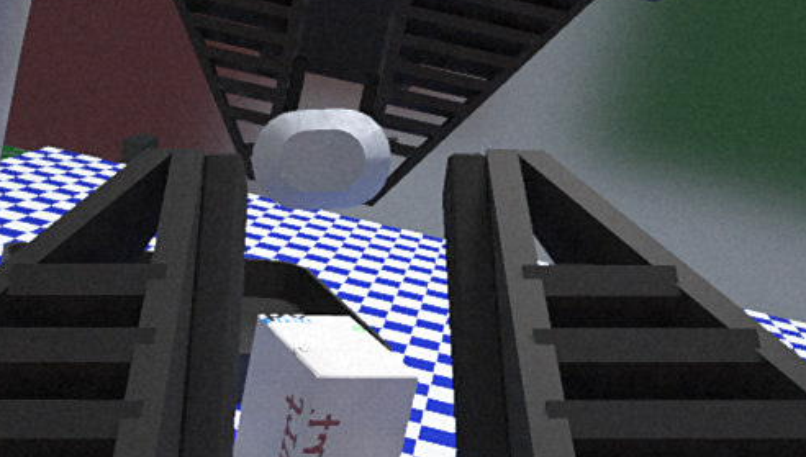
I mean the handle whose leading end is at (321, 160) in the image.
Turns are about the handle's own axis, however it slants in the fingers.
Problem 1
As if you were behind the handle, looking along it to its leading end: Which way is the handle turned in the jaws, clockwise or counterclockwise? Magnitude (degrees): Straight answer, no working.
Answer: Clockwise, 15°
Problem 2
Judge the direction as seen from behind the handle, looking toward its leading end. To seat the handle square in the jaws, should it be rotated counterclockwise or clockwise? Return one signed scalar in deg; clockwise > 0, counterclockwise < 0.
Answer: -15
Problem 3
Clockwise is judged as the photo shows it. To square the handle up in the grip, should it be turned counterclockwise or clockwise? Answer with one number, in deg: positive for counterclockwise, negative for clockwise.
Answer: -15
